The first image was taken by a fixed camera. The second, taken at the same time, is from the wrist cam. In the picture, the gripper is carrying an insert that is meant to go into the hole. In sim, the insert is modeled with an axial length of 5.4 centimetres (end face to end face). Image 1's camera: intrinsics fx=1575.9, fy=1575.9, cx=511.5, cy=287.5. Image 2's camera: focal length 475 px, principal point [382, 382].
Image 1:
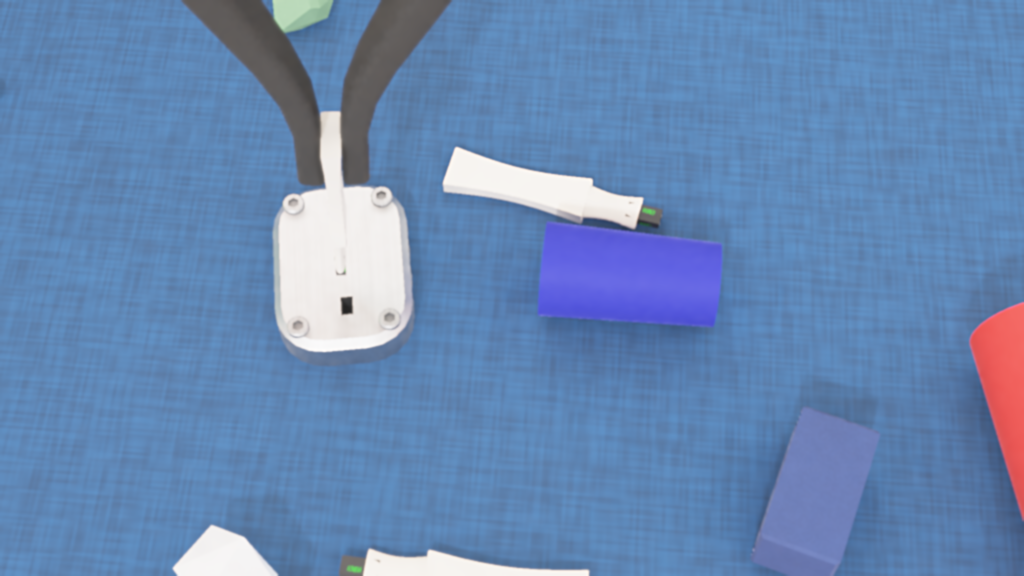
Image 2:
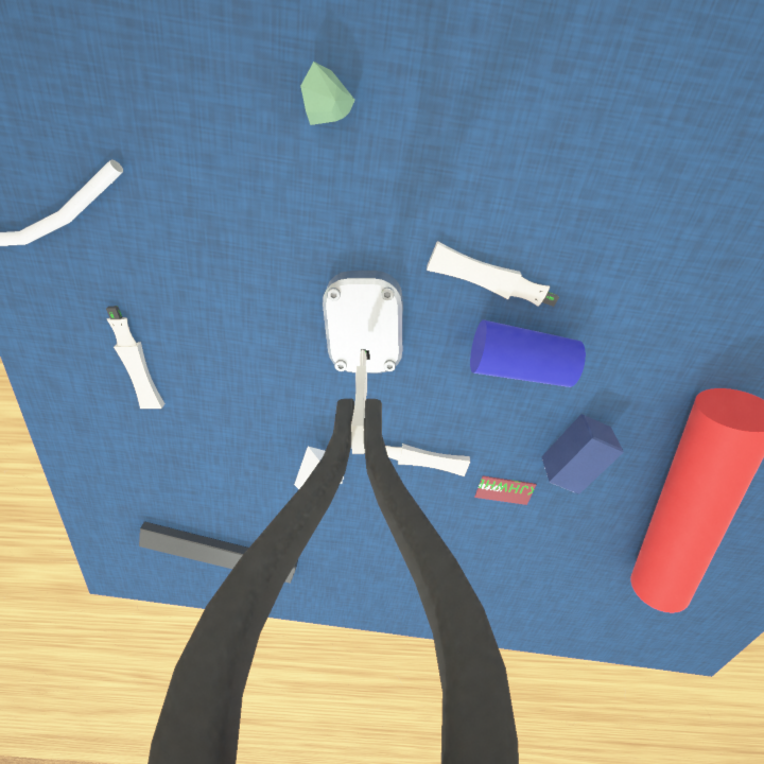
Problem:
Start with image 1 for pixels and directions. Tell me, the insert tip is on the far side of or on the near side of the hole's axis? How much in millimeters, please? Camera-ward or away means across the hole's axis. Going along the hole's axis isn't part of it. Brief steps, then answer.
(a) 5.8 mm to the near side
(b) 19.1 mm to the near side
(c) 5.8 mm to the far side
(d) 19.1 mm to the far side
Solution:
Image 1: tip at [341, 267], hole at [346, 305]
Image 2: tip at [363, 352], hole at [366, 355]
Let g be the gap along the axis, d the offset away from image 1's camera, and s the offset to the right in image 1
s ≈ 0.5 mm
In image 1 it looks 8.8 mm out along the axis: 0.47 g + 0.88 d = 8.8
In image 2 it looks -0.7 mm out along the axis: 0.52 g - 0.81 d - 0.27 s = -0.7
Solving: g = 7.9 mm, d = 5.8 mm
Final answer: c

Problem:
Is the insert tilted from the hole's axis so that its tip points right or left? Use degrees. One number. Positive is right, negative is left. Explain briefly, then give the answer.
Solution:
Tip at [341, 267]
50 mm back along its center line: [331, 146]
If it were straight, that would be at [316, 149]
The difference has a component of 15.1 px right
At about 4.94 px/mm, that's 15.1 / 4.94 = 3.1 mm
Its rear end leans asin(3.1 / 50) = 4° that way, so its tip points left
Final answer: -4

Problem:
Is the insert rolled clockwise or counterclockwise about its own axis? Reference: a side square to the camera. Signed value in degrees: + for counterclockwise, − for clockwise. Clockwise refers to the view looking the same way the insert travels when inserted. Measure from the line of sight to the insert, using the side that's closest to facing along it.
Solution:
-3

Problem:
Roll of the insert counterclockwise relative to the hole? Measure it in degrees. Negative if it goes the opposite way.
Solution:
-2
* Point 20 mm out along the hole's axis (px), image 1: [338, 264]
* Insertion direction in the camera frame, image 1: [0.00, 0.47, 0.88]
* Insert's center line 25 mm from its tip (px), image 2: [361, 387]
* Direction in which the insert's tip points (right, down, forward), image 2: [0.00, -0.55, 0.83]
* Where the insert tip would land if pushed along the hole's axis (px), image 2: [365, 343]
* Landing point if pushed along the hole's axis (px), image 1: [344, 283]
